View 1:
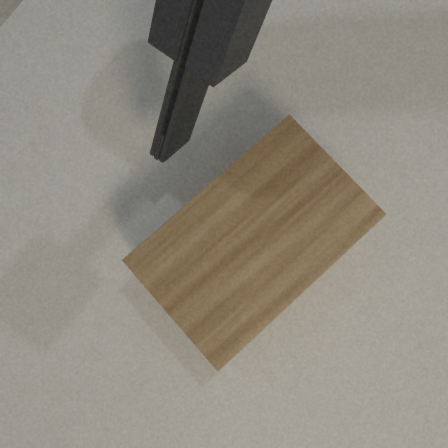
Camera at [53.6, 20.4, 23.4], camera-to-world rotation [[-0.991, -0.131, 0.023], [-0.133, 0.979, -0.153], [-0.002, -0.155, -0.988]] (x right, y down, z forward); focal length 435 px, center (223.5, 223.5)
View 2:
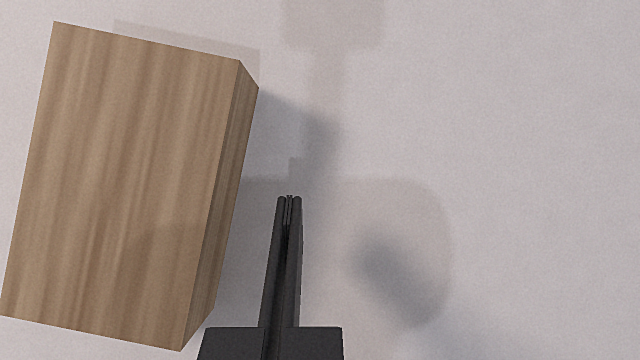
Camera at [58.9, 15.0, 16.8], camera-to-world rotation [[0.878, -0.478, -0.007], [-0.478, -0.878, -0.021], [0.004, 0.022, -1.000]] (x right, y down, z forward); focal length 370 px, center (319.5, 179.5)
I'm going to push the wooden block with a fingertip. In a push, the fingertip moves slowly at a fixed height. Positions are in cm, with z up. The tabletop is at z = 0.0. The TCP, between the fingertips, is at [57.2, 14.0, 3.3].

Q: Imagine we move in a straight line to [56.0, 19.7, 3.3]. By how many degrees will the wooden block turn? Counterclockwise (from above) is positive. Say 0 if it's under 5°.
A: 23

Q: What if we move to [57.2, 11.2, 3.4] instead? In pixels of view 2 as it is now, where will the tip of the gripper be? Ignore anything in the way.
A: [327, 286]
